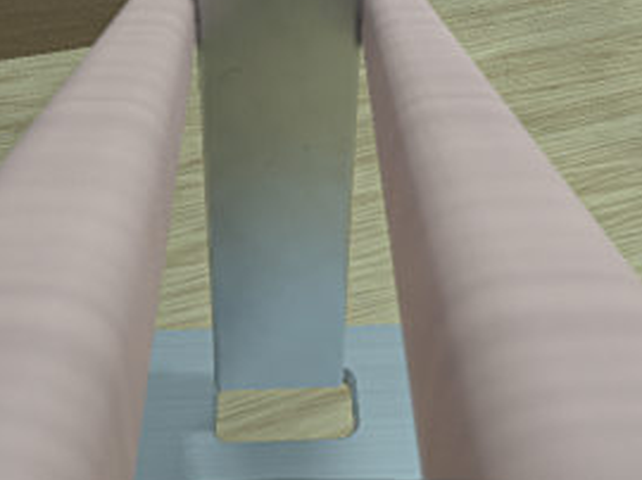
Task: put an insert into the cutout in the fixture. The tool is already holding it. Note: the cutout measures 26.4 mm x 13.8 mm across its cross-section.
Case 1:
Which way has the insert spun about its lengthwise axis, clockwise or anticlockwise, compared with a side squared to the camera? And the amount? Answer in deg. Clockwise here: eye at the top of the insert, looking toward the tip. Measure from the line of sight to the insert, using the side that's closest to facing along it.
0°
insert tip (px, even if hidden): [279, 367]
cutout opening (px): [285, 402]
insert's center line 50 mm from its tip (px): [279, 159]
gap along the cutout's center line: 10.5 mm
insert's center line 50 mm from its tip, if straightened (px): [279, 159]
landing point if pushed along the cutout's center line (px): [279, 403]
